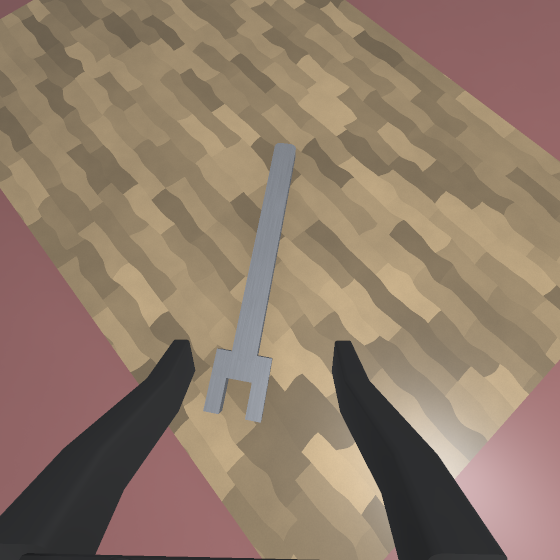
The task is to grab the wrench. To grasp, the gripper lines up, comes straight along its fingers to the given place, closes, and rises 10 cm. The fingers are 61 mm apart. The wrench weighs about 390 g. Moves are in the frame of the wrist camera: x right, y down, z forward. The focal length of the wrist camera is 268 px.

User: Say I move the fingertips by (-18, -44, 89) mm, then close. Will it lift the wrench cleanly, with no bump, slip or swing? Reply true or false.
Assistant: true

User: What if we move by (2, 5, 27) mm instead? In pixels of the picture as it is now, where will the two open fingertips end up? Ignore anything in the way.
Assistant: (213, 350) and (326, 351)

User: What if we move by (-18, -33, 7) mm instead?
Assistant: (157, 281) and (290, 281)
